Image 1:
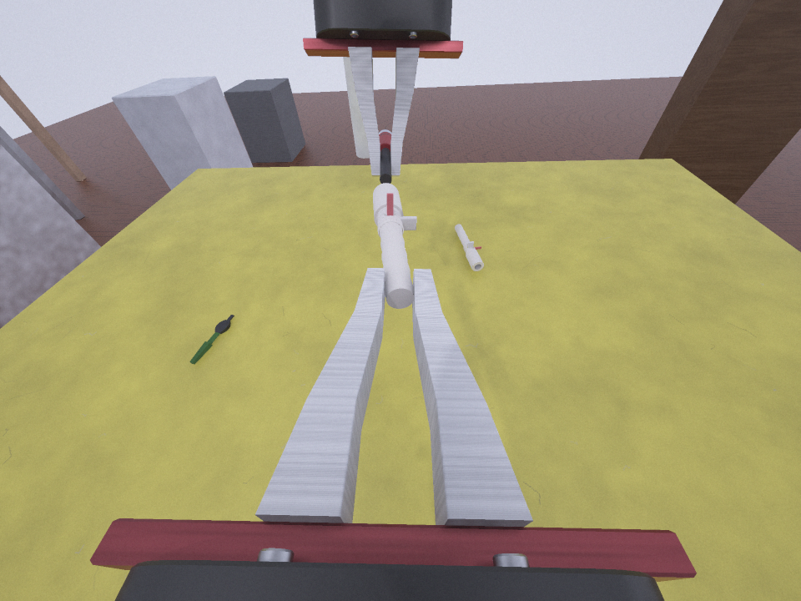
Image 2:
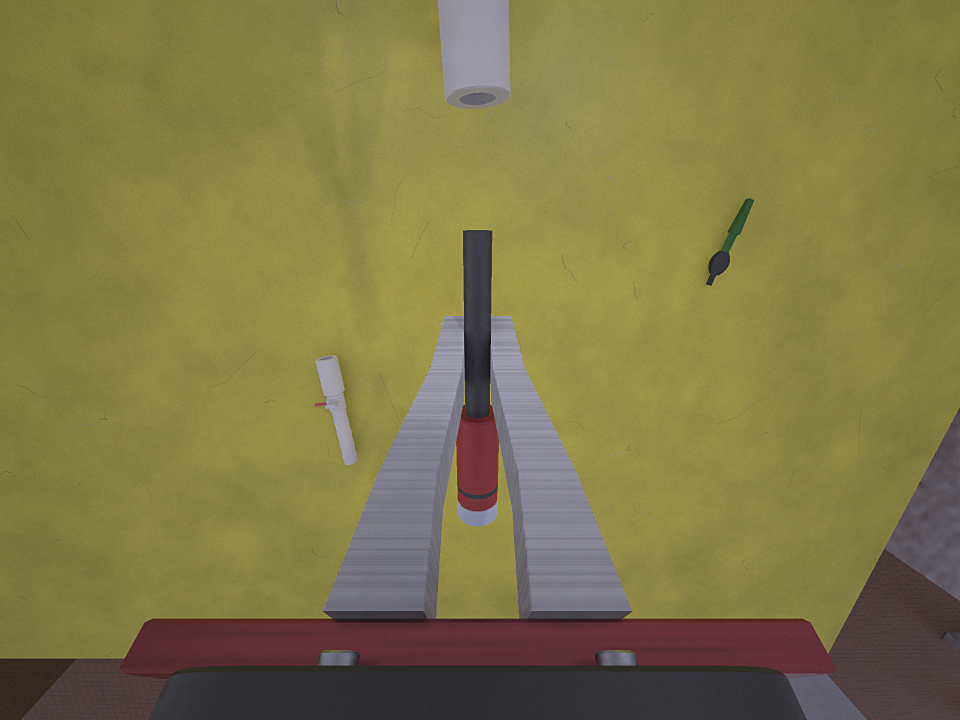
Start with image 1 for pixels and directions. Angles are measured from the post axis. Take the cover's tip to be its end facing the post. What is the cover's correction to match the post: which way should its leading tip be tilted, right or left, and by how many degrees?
Right, 3 degrees

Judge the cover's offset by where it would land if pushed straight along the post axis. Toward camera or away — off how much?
1.7 mm toward the camera.

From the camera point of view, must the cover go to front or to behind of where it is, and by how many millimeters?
To behind, 1.7 mm
